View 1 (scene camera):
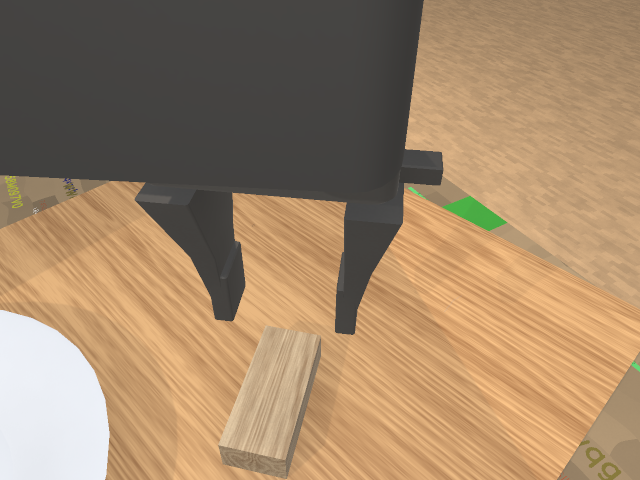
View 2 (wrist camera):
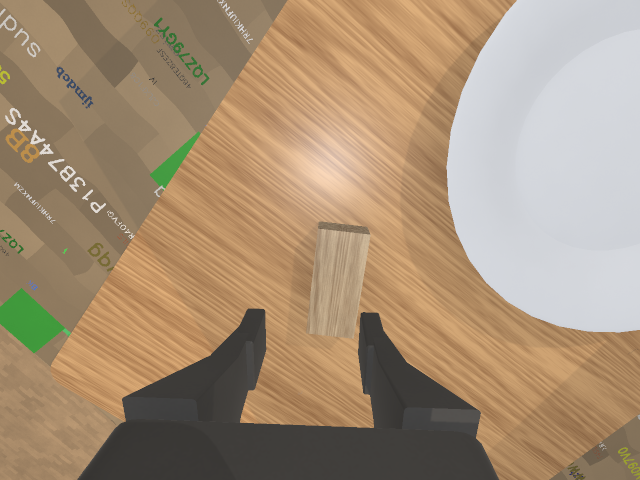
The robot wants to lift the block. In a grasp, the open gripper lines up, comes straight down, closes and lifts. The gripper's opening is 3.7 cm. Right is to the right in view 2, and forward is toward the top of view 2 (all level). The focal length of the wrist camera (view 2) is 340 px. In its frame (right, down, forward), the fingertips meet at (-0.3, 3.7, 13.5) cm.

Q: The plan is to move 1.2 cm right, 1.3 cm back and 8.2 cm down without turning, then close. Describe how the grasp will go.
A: It's held firmly, and lifts cleanly.

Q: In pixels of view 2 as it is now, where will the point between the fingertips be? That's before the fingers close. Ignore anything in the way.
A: (336, 279)

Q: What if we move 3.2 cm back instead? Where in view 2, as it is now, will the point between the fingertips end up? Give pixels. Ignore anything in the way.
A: (312, 397)

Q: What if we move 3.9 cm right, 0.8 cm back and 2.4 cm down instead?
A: (398, 318)
